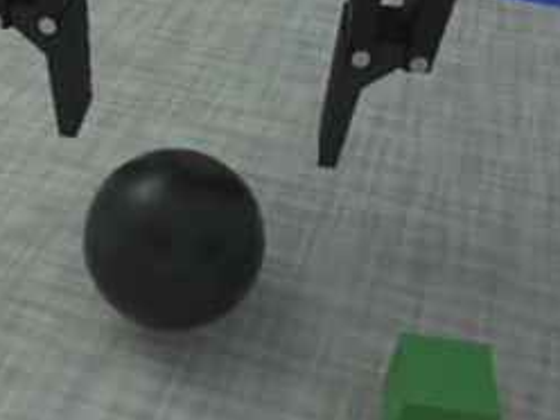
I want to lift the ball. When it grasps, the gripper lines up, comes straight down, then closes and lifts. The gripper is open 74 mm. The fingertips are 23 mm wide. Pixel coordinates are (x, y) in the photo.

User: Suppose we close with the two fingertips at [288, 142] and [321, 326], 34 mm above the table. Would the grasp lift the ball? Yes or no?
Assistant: No
